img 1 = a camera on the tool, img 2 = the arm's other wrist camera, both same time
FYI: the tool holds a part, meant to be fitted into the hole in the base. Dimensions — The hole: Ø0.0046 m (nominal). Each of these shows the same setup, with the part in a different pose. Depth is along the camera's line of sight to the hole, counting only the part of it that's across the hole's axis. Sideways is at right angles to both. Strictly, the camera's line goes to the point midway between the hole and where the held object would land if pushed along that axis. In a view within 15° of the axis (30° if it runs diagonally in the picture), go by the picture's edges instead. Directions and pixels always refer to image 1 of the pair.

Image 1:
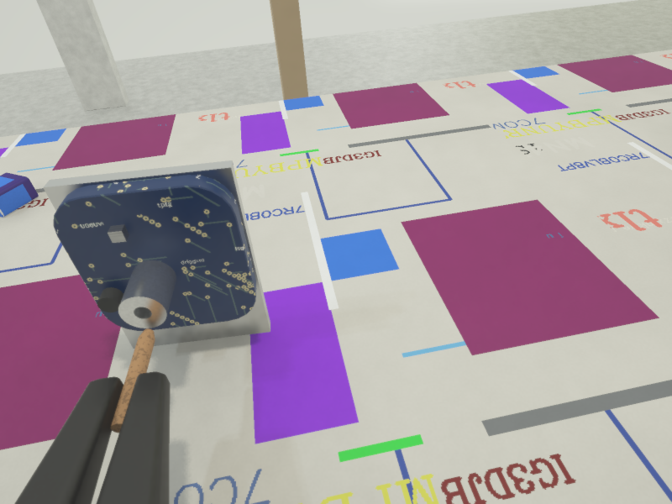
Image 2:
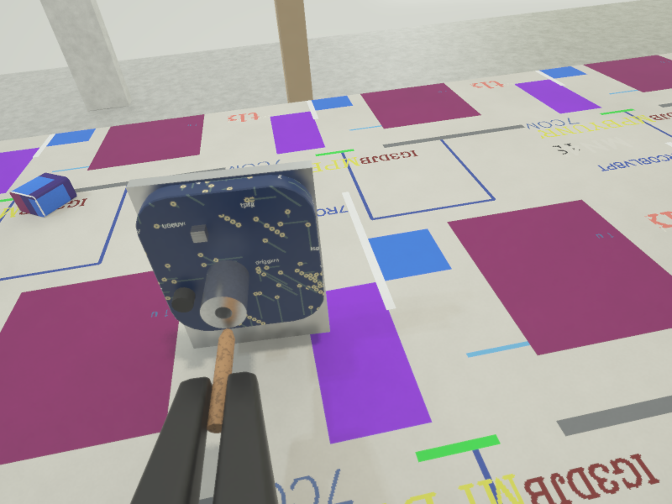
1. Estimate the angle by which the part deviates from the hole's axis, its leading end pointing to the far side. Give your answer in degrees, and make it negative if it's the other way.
-2

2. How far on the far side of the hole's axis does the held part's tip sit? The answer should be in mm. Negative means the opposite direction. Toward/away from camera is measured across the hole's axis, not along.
5.3

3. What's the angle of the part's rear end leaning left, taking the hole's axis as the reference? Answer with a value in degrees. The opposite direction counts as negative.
0
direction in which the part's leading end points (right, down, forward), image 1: [-0.10, -0.65, 0.76]

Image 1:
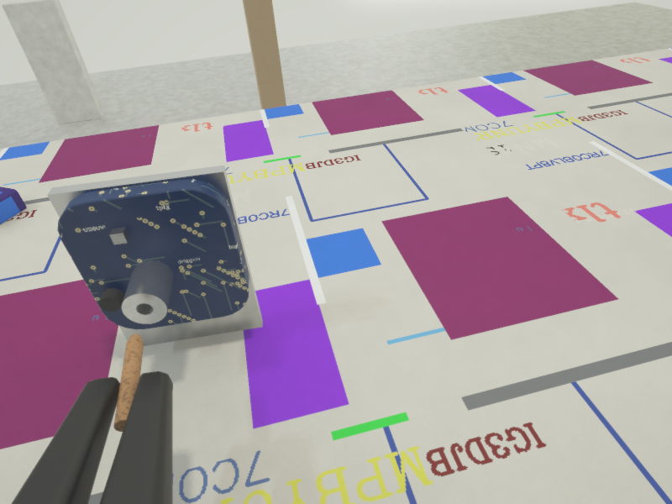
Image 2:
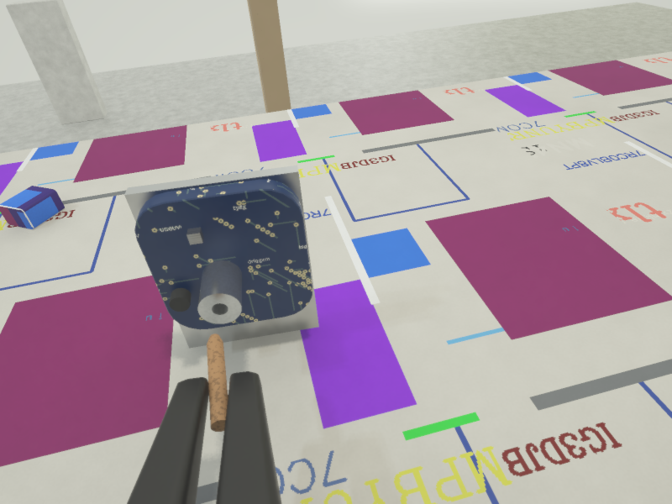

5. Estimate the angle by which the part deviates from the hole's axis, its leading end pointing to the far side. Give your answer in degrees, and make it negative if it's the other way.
4

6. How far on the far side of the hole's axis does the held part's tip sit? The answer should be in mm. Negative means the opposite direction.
2.5

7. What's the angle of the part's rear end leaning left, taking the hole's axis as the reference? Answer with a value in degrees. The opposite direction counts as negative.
-5
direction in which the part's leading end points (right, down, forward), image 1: [-0.26, -0.56, 0.78]

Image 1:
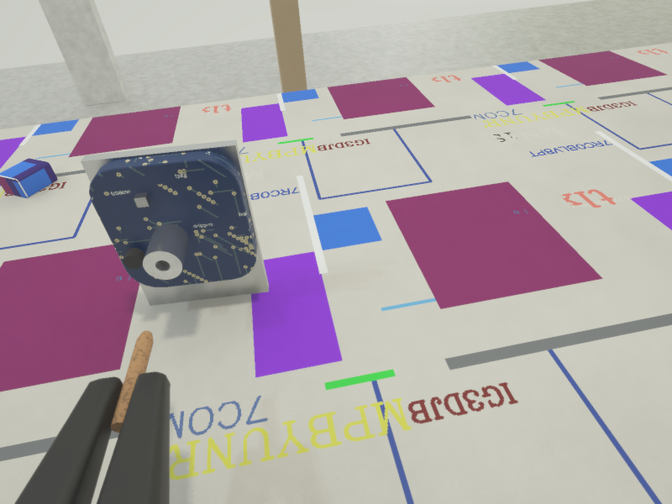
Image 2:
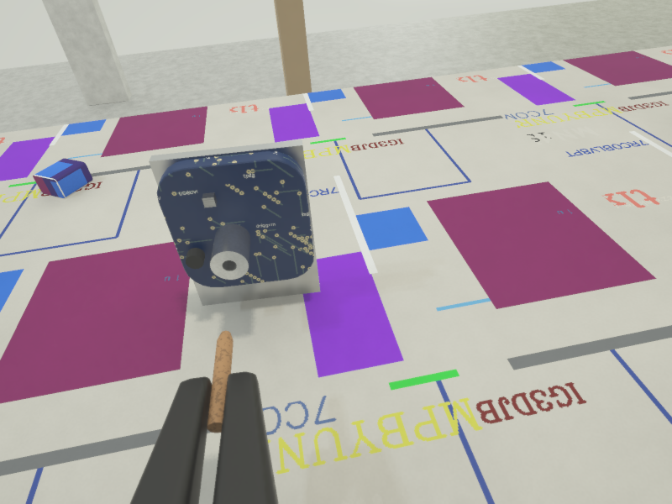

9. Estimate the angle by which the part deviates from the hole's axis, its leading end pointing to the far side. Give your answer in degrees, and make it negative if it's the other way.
2

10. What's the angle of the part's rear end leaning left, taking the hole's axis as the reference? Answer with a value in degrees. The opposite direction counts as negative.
-1
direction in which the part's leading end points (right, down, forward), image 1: [-0.13, -0.61, 0.78]
